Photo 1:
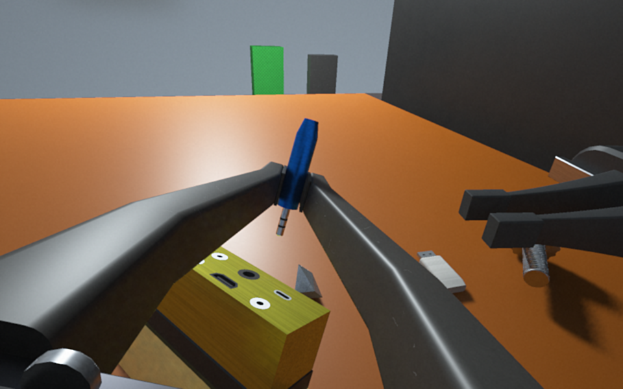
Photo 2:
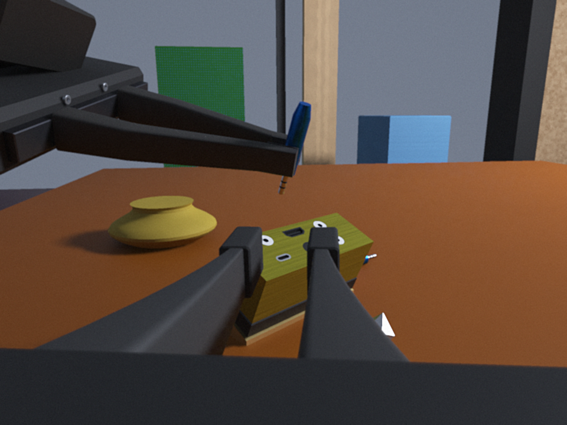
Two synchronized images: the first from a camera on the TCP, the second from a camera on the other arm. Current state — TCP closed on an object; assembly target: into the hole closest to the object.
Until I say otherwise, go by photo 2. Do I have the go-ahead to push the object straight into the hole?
Not yet. Tilt the object's back end 2° right, pivoting on its tip. Then guide it straight in.

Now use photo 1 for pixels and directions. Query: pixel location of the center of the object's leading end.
(279, 235)

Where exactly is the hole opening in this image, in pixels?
(260, 303)

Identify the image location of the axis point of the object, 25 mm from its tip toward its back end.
(293, 183)

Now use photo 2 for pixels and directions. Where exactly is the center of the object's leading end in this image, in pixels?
(280, 193)

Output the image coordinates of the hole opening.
(265, 240)

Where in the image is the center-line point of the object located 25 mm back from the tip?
(291, 154)

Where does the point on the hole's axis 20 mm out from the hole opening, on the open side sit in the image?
(274, 213)

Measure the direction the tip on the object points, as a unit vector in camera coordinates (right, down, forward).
[-0.25, 0.83, 0.50]

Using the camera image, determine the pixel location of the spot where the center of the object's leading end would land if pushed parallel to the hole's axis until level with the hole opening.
(265, 240)

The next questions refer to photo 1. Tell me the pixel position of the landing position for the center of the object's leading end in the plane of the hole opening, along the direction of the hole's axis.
(260, 303)
